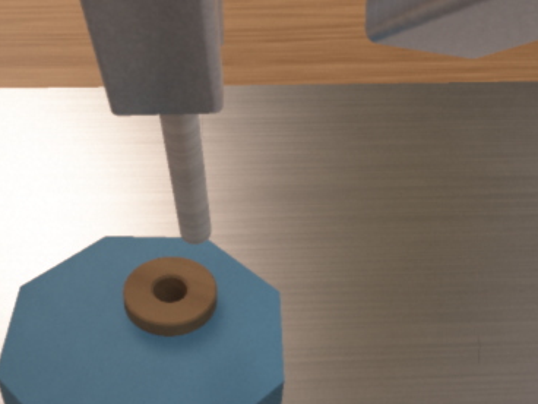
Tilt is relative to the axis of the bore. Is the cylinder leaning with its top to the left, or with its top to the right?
Top to the left
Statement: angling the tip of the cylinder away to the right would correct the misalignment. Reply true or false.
false
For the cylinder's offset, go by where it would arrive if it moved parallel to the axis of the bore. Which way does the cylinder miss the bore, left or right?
right
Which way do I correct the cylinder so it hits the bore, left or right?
left
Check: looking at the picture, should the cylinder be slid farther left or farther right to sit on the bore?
Farther left
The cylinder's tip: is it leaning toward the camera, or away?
away
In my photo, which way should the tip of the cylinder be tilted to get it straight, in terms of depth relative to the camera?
Toward the camera
